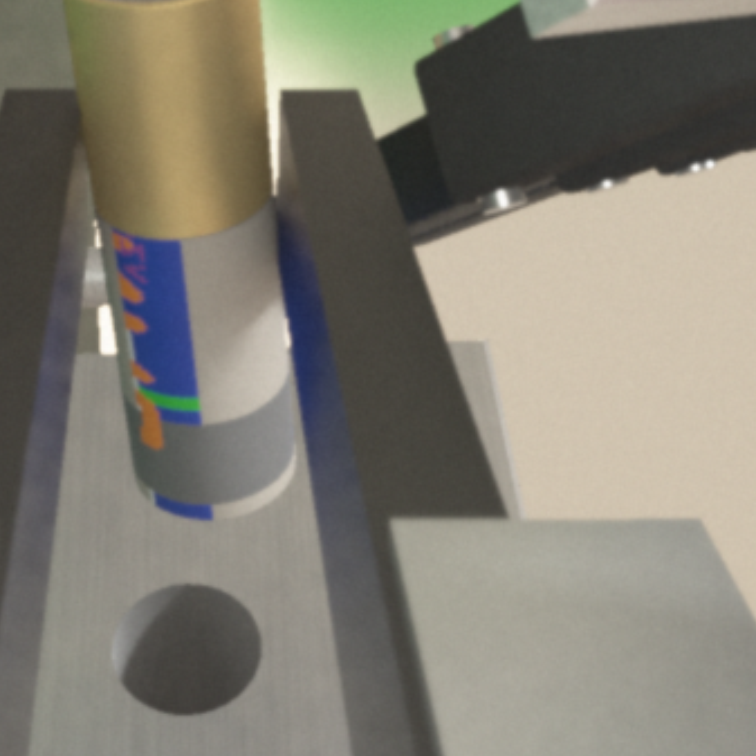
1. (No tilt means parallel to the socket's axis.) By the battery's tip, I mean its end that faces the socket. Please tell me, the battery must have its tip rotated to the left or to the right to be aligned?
To the left.
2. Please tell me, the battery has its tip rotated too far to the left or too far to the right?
Too far to the right.
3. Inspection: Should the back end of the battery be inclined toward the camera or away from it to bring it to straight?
The back end should be inclined 9° toward the camera.
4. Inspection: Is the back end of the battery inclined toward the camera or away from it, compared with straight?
The back end is inclined 9° away from the camera.
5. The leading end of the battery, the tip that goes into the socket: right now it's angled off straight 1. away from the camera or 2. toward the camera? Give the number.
2
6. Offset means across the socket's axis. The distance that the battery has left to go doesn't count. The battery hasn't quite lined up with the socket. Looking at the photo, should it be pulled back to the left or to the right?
It should be pulled back to the left.
